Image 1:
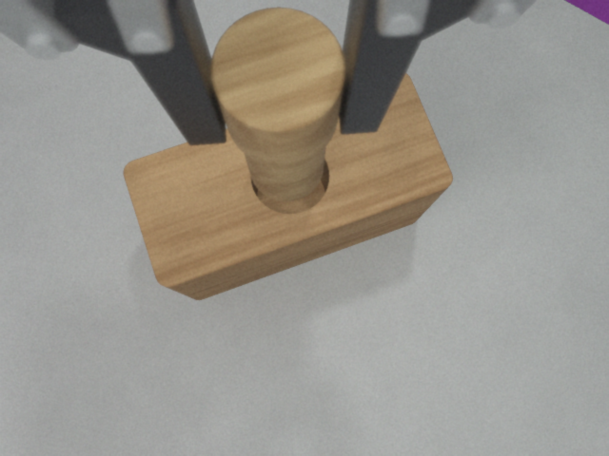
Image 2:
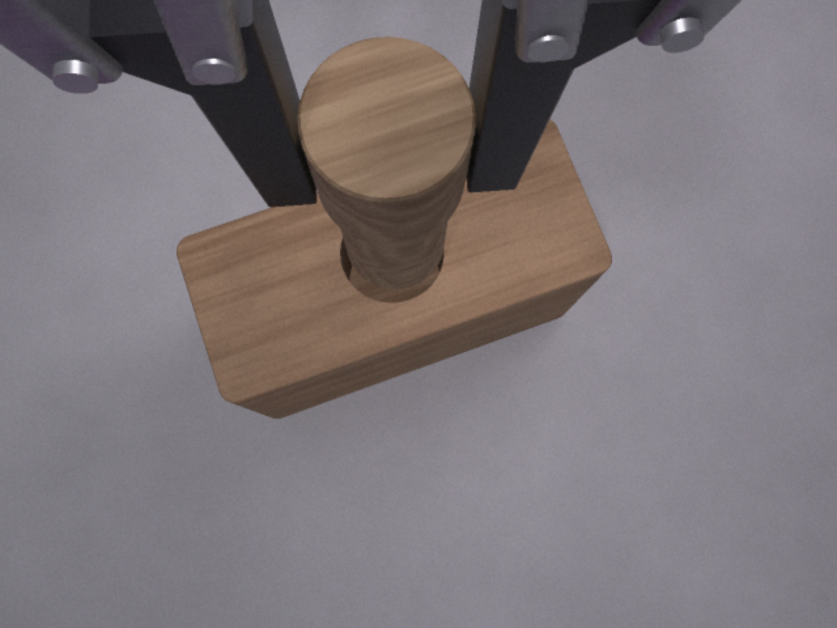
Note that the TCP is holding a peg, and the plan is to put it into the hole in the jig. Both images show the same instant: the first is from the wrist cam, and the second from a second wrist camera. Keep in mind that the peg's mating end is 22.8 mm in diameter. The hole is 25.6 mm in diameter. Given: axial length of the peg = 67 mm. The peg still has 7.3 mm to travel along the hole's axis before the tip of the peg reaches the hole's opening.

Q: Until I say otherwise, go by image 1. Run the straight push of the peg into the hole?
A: Yes. It's lined up and straight, so slide it straight in.
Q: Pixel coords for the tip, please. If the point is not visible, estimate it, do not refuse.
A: [286, 168]
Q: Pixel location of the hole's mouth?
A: [290, 175]
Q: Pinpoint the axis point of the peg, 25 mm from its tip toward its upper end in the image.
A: [284, 140]
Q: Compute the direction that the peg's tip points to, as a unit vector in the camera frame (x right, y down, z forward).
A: [0.00, 0.20, 0.98]
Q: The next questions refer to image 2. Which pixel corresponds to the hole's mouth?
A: [392, 252]
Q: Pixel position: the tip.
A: [395, 244]
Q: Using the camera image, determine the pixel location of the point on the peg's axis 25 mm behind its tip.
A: [393, 209]
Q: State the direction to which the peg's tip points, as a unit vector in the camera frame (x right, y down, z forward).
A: [-0.01, 0.20, 0.98]
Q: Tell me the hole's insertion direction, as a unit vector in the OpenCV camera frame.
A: [-0.01, 0.20, 0.98]
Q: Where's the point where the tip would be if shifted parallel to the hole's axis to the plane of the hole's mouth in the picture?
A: [396, 253]
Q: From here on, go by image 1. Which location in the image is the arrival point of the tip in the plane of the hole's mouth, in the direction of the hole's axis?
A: [287, 174]
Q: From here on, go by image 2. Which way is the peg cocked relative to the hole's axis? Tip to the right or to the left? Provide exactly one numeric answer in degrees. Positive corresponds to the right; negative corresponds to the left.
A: 0
